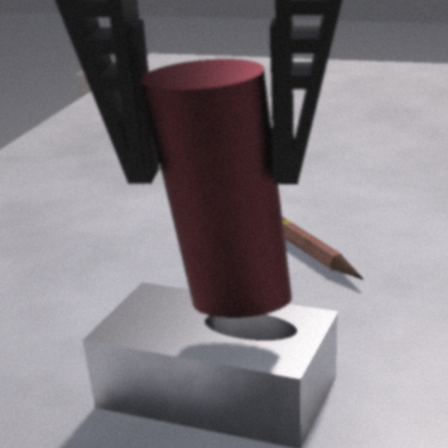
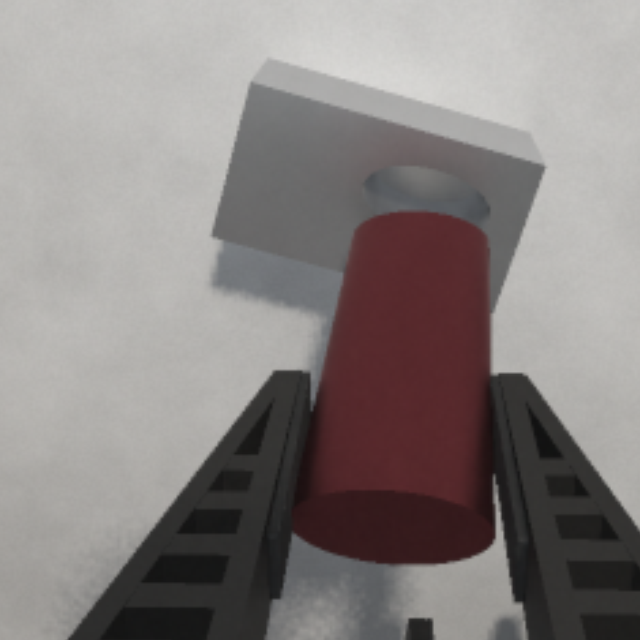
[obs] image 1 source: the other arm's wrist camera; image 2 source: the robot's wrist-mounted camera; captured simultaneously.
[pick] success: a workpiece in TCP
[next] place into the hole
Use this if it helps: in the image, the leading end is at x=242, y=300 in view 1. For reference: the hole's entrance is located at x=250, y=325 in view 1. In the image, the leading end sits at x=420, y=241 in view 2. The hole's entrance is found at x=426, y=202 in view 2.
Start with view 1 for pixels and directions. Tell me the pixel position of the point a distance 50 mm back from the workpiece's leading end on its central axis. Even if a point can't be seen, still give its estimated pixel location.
x=212, y=134
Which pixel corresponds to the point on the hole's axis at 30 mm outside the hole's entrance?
x=245, y=228
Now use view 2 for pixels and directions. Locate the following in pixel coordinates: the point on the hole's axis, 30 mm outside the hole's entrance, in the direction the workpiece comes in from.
x=430, y=265
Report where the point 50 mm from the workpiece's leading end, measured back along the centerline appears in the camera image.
x=399, y=440
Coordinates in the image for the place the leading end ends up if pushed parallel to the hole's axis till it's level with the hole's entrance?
x=419, y=220
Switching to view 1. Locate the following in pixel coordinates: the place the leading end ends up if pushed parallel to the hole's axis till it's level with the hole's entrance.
x=244, y=333
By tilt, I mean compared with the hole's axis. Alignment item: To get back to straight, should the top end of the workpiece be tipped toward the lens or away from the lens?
The top end should be tipped 11° away from the lens.
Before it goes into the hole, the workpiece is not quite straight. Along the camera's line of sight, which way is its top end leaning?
Toward the camera
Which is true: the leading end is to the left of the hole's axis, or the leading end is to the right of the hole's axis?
Left
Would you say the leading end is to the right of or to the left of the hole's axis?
Left
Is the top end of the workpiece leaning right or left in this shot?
Left.
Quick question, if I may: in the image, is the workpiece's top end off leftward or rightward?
It is off 5° leftward.
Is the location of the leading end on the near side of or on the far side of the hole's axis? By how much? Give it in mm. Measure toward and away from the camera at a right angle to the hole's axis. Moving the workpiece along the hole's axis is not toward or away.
Near side, 4 mm
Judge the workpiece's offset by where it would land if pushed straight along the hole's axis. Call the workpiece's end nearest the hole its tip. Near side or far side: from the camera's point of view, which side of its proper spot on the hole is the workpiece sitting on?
Near side
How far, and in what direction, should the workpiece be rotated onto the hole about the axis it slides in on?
16 degrees clockwise
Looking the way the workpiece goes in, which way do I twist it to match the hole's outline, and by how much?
Clockwise, 16°
